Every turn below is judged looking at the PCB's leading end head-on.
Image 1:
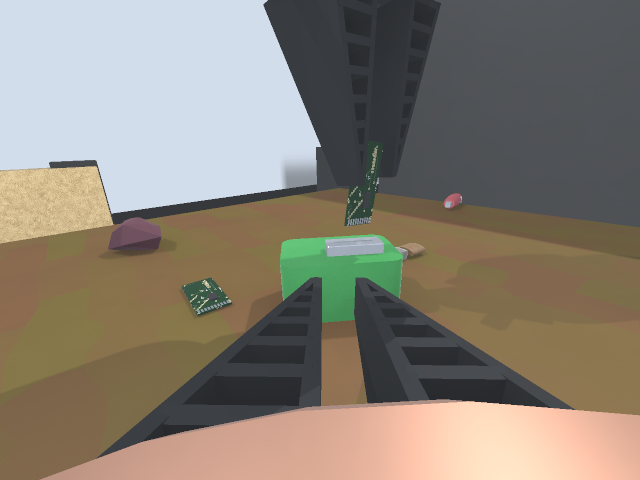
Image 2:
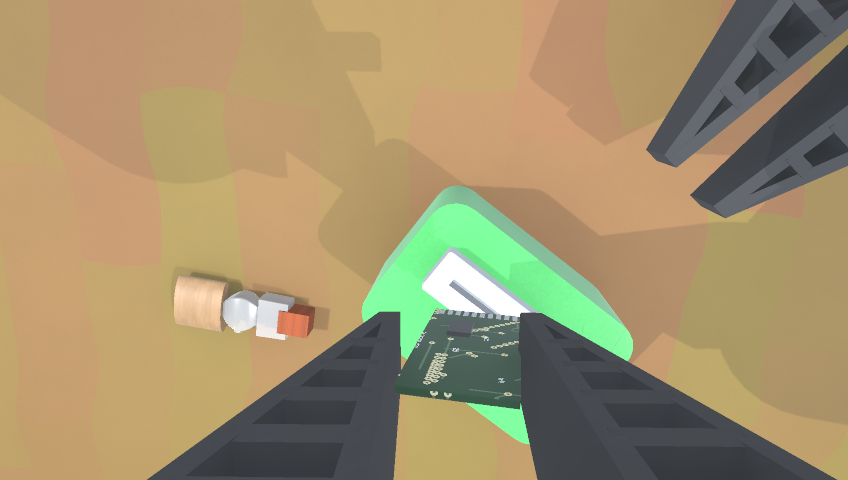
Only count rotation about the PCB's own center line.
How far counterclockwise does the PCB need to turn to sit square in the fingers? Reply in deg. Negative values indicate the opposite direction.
-2
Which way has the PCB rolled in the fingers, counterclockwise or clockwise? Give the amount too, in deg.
2 degrees counterclockwise
